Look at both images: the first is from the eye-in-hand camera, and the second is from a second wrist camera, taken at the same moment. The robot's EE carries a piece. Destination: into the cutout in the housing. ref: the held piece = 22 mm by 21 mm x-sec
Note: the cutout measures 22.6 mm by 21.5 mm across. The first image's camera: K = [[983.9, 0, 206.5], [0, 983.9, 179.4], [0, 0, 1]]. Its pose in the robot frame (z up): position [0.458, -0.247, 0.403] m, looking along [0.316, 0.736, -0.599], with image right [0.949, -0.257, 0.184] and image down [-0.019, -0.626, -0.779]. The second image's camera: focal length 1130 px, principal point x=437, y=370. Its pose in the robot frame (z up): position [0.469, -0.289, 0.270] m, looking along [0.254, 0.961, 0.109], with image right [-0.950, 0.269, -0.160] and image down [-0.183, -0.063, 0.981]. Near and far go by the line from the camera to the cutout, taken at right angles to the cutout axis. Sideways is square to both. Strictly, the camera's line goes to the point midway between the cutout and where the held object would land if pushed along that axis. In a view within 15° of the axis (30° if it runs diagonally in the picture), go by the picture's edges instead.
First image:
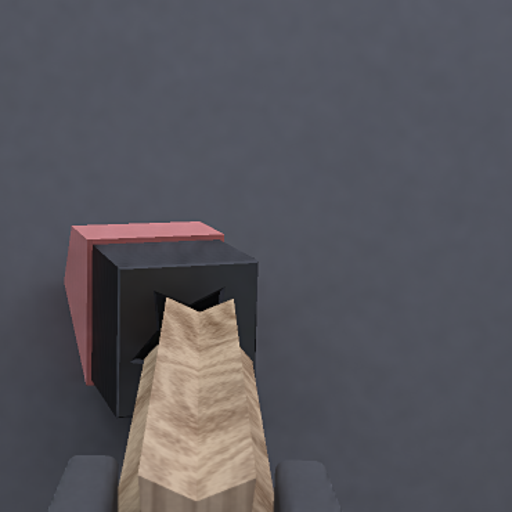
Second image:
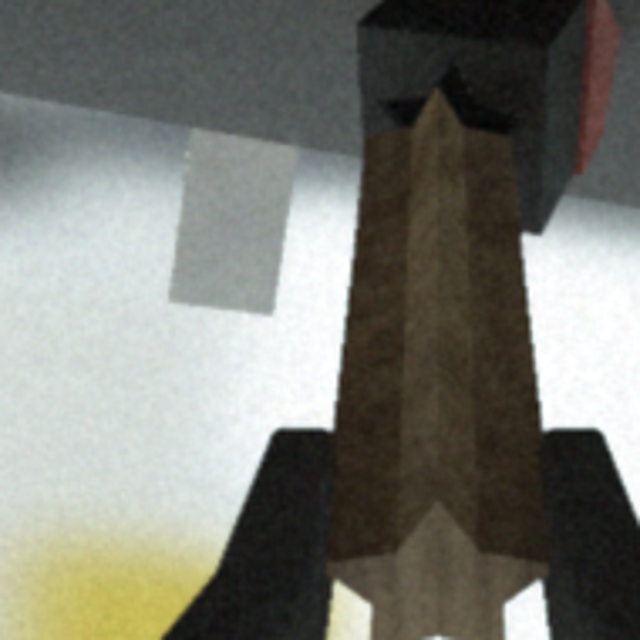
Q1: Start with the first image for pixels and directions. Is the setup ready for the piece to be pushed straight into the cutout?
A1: Not yet. Tilt the piece's rear end 18.2° right, pivoting on its tip. Shift the piece 1.0 mm down in the image. Then slide it straight in.
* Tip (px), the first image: x=198, y=342
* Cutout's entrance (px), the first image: x=188, y=338
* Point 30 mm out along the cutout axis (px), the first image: x=237, y=383
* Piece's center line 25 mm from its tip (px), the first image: x=198, y=381
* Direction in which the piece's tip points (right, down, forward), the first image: [0.00, -0.11, 0.99]
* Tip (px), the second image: x=437, y=158
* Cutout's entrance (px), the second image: x=451, y=134
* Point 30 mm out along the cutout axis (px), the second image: x=384, y=224
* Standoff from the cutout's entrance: 6.7 mm
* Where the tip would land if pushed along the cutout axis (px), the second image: x=451, y=140
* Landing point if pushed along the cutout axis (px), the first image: x=189, y=334
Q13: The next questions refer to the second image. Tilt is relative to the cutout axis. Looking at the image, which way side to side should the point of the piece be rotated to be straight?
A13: Right
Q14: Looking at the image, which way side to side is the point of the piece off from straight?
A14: Left
